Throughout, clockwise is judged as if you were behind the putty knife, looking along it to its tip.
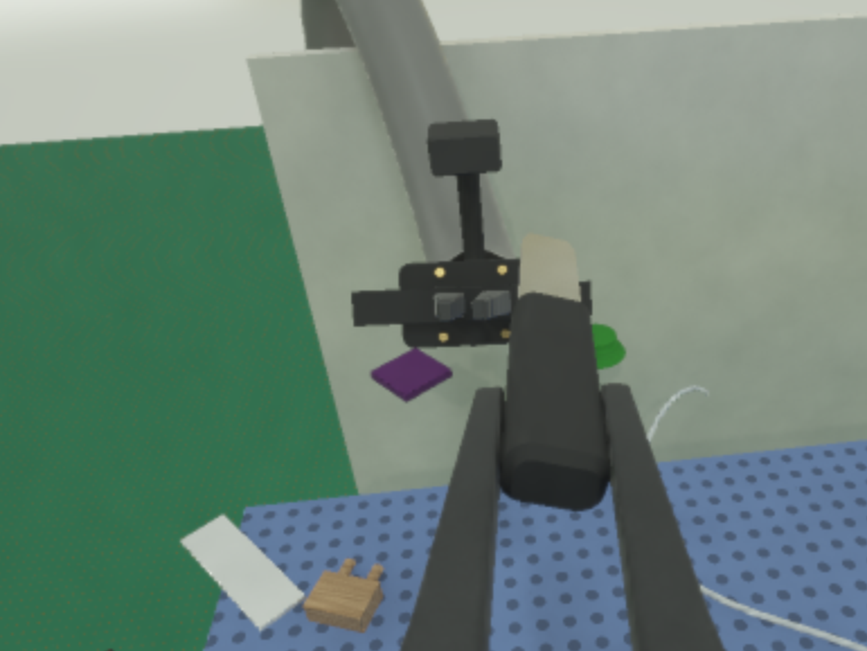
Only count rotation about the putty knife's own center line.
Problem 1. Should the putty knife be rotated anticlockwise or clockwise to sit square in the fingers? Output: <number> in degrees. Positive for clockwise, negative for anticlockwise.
-15
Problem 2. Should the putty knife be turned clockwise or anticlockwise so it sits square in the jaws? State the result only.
anticlockwise
